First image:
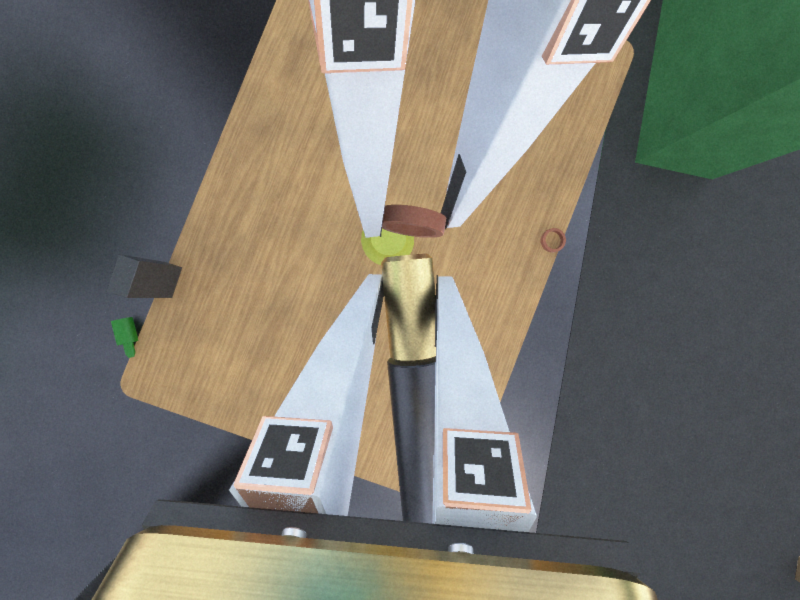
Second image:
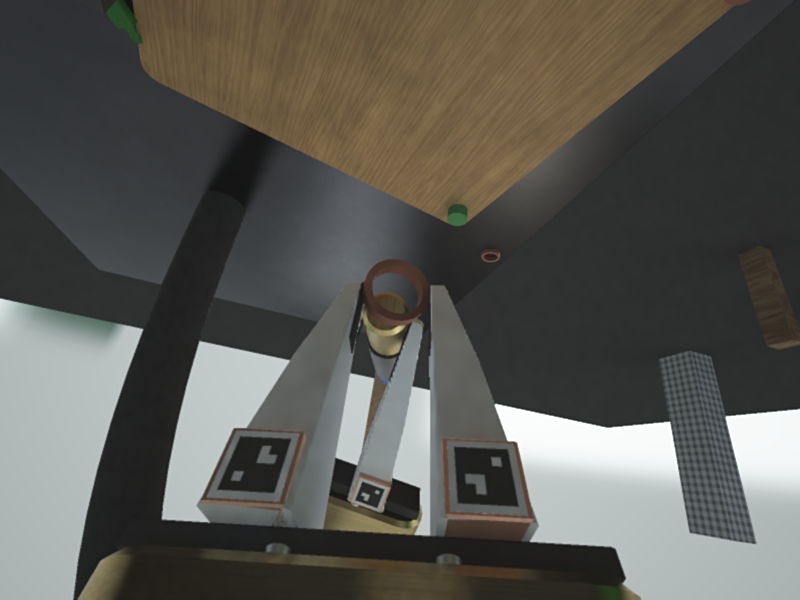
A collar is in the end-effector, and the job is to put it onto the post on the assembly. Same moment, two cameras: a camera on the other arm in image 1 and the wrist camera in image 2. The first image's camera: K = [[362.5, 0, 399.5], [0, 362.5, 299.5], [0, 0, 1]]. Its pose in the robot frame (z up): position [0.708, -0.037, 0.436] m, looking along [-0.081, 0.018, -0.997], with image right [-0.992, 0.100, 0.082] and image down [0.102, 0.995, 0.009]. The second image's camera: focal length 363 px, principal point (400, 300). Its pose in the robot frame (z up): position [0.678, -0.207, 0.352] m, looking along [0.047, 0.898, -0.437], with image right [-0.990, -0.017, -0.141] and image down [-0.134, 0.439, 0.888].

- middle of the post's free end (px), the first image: (406, 255)
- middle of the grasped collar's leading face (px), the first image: (410, 230)
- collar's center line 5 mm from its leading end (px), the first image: (412, 218)
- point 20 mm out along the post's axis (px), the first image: (401, 207)
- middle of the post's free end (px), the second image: (385, 312)
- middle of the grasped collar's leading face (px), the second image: (394, 295)
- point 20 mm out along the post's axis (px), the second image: (384, 296)
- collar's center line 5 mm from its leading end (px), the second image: (396, 290)
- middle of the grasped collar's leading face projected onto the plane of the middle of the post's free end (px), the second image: (394, 303)
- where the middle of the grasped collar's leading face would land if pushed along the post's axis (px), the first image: (412, 255)
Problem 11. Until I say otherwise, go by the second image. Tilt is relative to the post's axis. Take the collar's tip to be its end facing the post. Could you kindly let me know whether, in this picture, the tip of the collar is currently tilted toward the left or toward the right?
The tip is tilted toward the left.
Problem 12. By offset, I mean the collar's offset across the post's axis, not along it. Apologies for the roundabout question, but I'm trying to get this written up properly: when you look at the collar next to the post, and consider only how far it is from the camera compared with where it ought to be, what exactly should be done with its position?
Move it closer to the camera
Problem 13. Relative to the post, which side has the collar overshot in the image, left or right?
Right
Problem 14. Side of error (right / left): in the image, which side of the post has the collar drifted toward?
Right
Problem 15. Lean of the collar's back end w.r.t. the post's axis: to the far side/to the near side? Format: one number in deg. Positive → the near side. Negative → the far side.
-1
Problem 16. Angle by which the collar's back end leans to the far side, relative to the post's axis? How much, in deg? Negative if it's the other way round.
1
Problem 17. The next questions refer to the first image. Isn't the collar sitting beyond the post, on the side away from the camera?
Yes
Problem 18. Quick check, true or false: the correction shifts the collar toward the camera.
True
